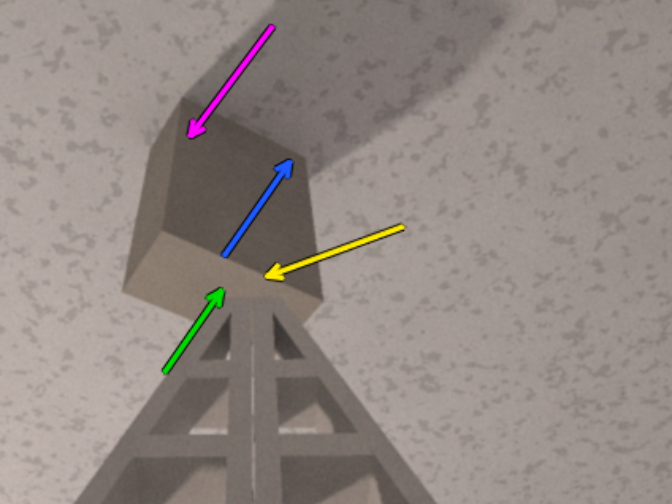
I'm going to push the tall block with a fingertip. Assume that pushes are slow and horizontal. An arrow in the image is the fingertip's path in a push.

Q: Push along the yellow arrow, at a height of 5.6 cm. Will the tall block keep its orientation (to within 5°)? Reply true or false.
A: false
